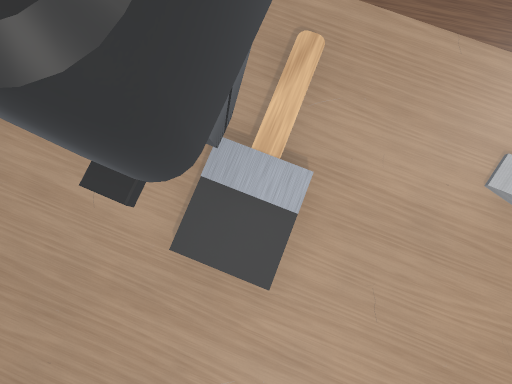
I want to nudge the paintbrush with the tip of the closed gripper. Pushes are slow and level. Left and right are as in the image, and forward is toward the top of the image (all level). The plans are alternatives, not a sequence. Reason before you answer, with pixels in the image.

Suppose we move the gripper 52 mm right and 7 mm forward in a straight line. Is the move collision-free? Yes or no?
Path of the gripper's tip: (217, 130) to (314, 117)
Height above the table: 29 mm to 29 mm
Nothing is in the way.
Answer: Yes

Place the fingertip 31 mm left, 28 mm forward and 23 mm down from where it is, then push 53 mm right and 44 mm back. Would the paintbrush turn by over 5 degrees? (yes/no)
Center of mass: (258, 171)
Path: (173, 101) to (258, 171)
The line of the push goes through the center of mass.
That leaves almost no lever to turn it.
Answer: no

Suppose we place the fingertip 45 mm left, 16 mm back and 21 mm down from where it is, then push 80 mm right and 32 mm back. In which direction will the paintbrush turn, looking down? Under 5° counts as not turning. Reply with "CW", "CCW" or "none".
Center of mass: (258, 171)
Path: (145, 169) to (280, 222)
Looking along the push, its line passes 23 mm right of the center of mass.
Pushing on the right turns it counterclockwise.
Answer: CCW

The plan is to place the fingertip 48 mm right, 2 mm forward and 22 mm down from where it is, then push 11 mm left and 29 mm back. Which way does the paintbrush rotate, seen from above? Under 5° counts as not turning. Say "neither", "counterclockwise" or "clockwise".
Center of mass: (258, 171)
Path: (301, 140) to (283, 187)
Looking along the push, its line passes 17 mm left of the center of mass.
Pushing on the left turns it clockwise.
Answer: clockwise

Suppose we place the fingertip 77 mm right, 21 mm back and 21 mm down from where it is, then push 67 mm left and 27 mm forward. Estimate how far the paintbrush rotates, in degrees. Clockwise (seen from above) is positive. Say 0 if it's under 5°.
Center of mass: (258, 171)
Path: (351, 177) to (238, 134)
Looking along the push, its line passes 17 mm right of the center of mass.
Pushing on the right turns it counterclockwise.
Answer: -29
